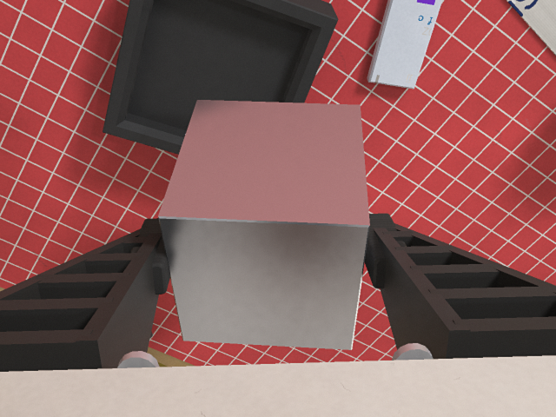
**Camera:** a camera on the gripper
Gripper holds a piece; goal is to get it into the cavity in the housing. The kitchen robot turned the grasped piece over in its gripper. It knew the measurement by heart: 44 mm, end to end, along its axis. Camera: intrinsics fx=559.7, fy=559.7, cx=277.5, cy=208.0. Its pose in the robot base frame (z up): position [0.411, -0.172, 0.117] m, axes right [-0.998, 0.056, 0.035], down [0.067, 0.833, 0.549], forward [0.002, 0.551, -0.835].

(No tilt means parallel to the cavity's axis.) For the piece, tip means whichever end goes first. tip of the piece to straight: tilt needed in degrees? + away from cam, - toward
+9°

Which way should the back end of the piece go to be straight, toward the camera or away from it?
Toward the camera, by 9°.

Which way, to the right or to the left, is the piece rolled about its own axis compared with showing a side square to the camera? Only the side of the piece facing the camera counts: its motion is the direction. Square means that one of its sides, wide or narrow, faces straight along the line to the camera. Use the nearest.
Left

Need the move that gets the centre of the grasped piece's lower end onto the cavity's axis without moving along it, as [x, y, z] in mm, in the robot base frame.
[17.2, -15.4, 0.0]

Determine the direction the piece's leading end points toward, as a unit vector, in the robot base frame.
[-0.11, -0.14, -0.98]

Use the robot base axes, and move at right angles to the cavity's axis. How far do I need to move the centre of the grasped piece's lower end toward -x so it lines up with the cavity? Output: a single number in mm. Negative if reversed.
-17.2

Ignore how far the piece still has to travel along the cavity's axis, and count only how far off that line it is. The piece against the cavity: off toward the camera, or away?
away

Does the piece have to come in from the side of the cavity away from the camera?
Yes

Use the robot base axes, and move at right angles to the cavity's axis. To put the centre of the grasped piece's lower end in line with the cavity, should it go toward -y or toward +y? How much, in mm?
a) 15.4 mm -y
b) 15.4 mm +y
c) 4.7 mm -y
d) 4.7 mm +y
a

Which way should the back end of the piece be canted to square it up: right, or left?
It should be canted right.

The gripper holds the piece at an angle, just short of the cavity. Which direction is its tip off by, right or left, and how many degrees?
Right, 5 degrees

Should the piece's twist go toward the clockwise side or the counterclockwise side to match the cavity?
clockwise

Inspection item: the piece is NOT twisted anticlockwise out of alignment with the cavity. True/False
False

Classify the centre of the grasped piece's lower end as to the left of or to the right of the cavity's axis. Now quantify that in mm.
Right, 18.9 mm

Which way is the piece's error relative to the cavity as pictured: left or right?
Right
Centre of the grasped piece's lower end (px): [278, 166]
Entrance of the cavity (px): [214, 79]
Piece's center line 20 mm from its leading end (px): [273, 216]
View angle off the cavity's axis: 21°
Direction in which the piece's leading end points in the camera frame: [0.07, -0.66, 0.75]
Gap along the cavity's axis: 28.1 mm
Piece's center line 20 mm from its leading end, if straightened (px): [281, 207]
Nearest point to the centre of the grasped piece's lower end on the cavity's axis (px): [207, 118]
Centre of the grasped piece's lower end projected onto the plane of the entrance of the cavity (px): [275, 122]
